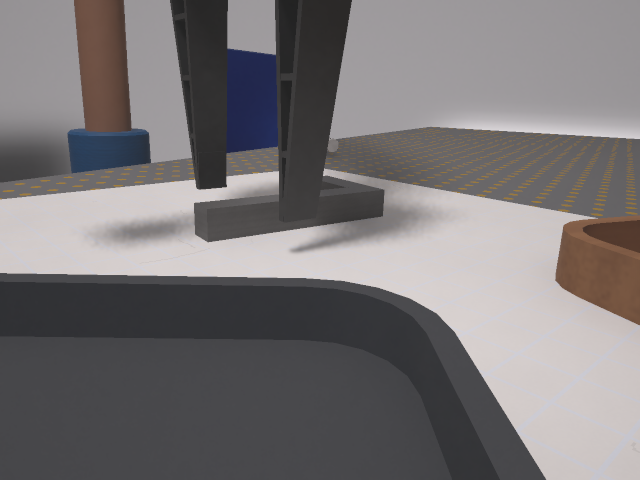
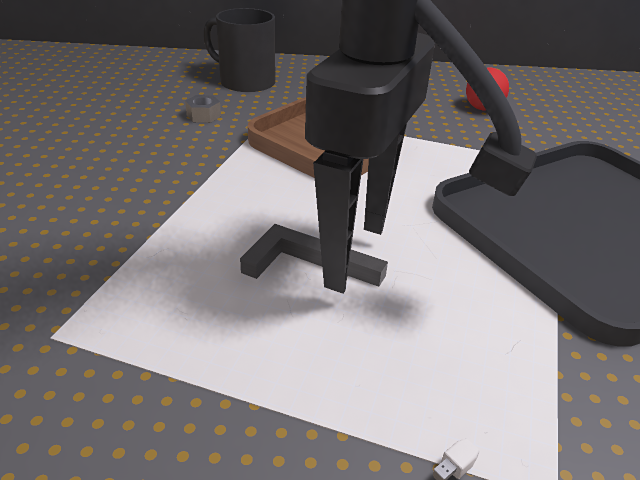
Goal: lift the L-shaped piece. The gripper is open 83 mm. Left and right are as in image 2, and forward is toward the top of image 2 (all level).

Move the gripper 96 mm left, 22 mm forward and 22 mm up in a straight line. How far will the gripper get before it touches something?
All the way
